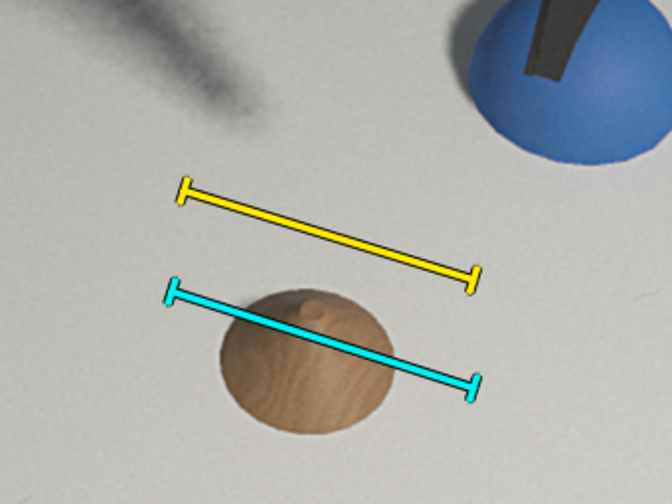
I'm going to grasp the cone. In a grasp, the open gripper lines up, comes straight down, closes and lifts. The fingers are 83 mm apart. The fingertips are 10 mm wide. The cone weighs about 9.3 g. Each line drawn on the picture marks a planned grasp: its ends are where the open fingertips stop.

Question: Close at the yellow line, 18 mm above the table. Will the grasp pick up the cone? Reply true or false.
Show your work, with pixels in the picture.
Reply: Open fingertips: (183, 190) and (473, 279)
Way in: clear.
Between the pads: nothing. They close 17 mm to the side of it.
Answer: false
